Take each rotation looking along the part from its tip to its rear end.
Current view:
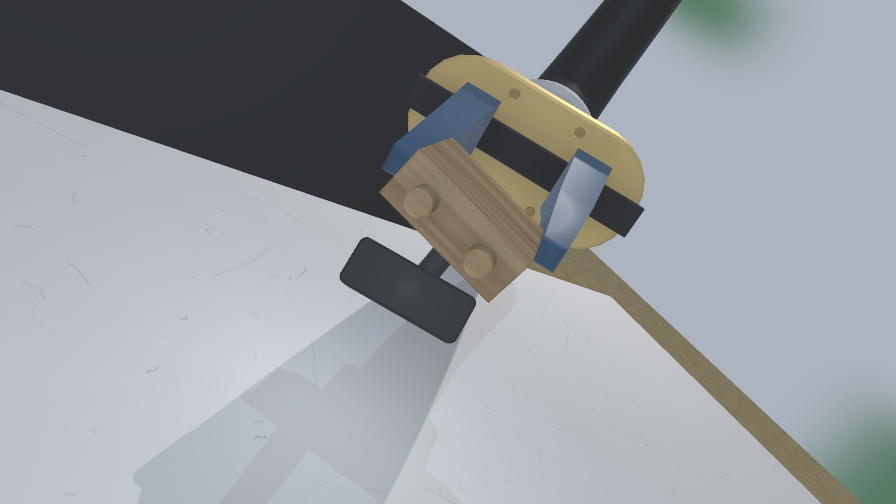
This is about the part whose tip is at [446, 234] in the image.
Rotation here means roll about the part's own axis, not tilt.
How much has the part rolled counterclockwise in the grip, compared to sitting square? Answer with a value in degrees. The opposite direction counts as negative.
-14
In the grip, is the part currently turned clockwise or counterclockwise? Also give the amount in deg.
Clockwise, 14 degrees
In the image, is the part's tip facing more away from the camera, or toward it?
Toward
